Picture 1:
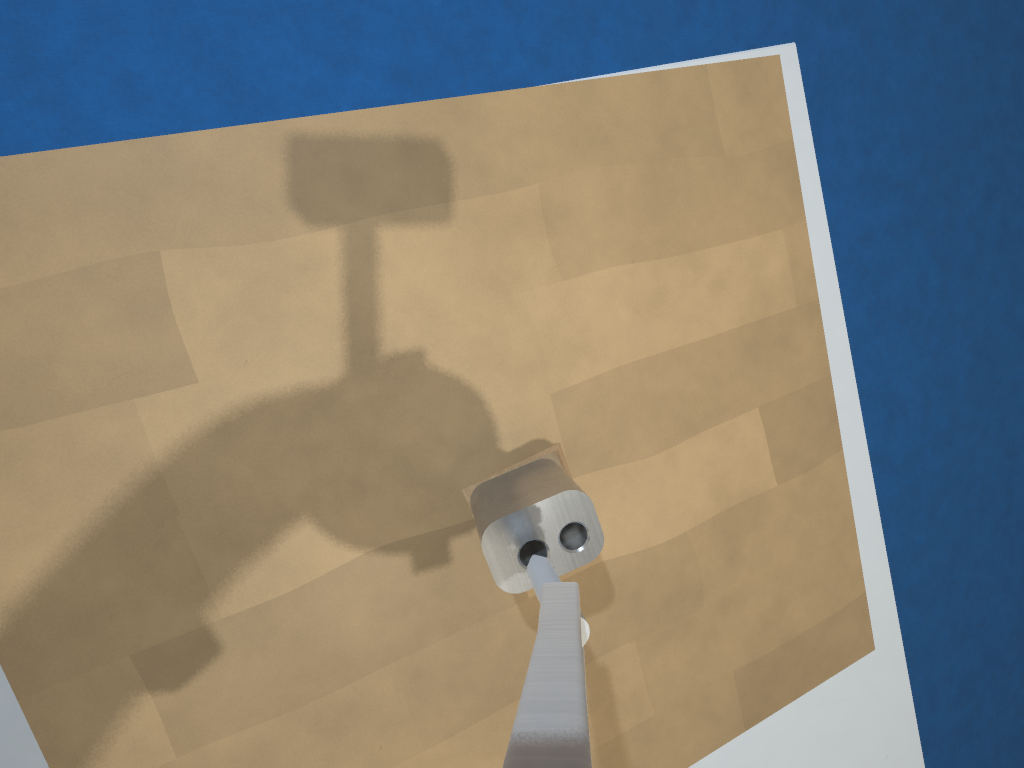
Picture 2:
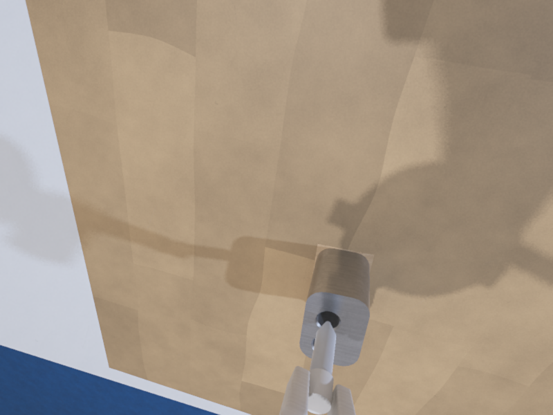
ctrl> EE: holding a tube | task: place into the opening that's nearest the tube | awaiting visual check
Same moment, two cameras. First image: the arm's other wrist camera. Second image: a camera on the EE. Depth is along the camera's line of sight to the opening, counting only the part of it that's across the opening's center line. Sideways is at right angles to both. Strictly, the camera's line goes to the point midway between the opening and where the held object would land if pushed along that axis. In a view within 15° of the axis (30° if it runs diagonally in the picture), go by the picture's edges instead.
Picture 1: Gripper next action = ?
It's lined up and straight, so push it straight in.

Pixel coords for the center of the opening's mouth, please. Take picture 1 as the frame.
(534, 555)

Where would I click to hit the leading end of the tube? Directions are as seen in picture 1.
(534, 557)

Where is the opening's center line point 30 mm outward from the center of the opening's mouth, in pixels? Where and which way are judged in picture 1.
(552, 592)

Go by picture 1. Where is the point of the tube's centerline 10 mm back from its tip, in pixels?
(539, 569)

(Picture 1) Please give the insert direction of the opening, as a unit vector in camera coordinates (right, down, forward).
[-0.17, -0.12, 0.98]

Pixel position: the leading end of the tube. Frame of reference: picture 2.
(327, 323)

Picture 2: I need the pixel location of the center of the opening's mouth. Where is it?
(328, 321)

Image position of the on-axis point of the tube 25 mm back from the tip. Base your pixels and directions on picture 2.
(323, 356)

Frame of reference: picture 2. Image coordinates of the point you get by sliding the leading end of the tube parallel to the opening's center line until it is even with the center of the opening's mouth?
(328, 320)

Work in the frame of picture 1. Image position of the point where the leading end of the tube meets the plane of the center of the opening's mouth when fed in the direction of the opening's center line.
(533, 555)
